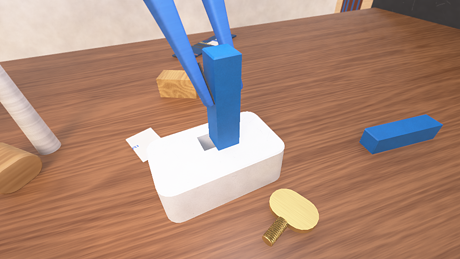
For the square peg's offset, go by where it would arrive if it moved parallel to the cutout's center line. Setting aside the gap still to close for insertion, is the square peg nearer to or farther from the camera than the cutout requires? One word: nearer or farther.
nearer

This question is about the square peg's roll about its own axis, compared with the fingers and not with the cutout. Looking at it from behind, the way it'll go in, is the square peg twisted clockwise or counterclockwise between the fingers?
clockwise

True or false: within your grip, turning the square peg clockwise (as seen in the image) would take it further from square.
True

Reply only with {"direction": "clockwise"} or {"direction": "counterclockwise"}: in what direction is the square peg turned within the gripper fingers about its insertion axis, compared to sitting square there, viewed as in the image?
{"direction": "clockwise"}

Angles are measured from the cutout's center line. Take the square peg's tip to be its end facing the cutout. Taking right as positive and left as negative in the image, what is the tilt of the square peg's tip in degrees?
-2.0°

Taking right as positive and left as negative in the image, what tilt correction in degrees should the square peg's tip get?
2.0°

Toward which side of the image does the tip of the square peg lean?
Left

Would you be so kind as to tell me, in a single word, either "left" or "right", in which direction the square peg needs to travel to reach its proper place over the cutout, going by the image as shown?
left
